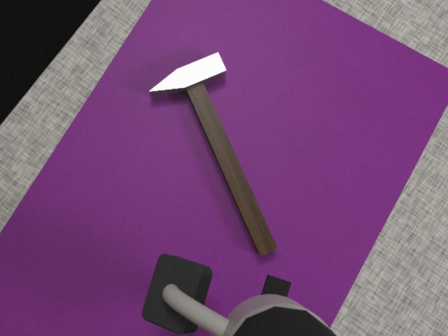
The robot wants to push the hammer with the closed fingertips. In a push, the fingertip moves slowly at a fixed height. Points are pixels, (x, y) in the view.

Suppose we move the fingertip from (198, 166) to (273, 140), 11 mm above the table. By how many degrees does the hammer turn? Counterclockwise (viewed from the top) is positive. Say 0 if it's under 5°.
37
